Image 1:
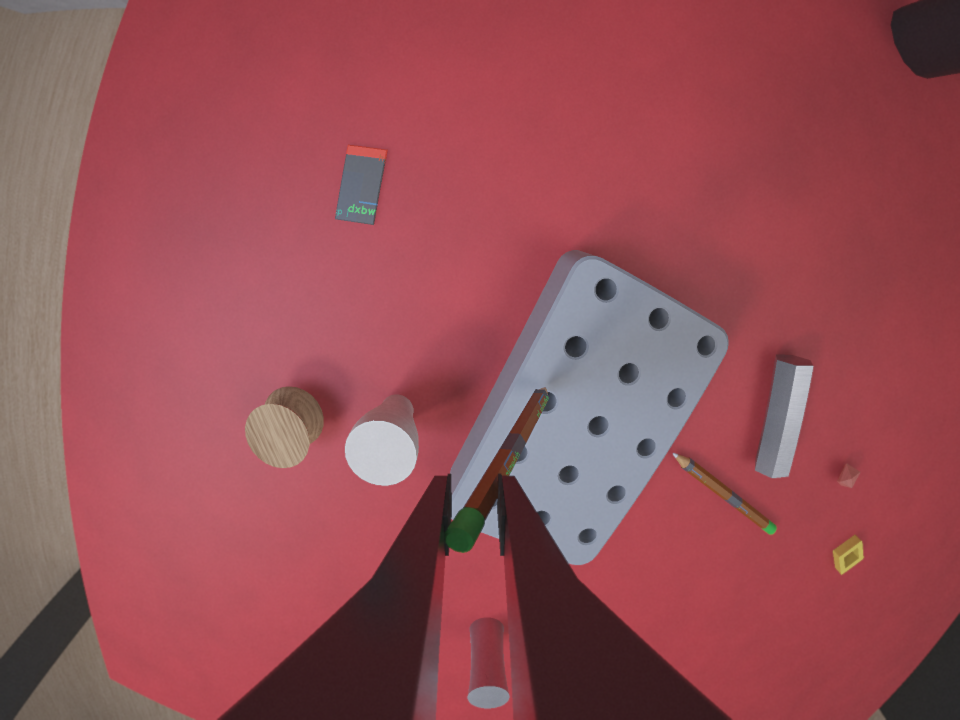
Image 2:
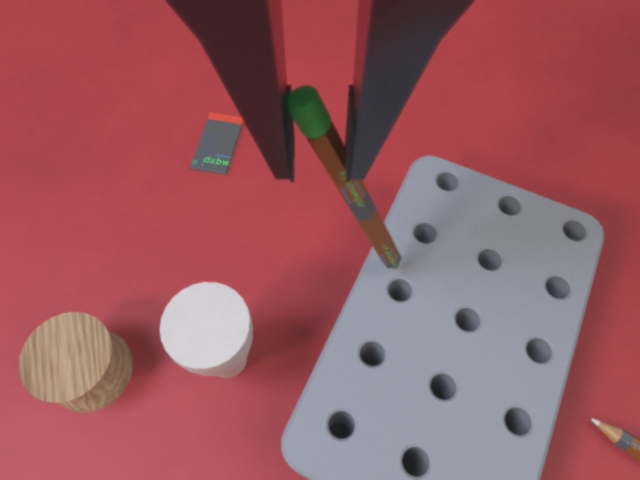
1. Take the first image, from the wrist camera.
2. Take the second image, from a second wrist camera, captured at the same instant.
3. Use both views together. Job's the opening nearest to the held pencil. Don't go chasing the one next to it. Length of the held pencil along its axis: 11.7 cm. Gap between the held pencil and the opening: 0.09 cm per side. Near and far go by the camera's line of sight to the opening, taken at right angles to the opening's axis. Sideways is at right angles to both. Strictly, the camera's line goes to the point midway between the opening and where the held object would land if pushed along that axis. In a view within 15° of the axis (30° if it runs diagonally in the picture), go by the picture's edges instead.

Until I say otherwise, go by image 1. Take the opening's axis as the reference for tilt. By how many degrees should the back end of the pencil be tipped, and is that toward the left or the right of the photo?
18°, toward the right.
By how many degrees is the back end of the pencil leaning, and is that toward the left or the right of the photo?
18°, toward the left.
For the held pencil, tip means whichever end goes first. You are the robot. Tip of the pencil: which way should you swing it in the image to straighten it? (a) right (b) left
b
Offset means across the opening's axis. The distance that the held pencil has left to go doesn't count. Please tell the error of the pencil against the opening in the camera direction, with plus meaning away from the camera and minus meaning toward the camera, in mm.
-7.9 mm
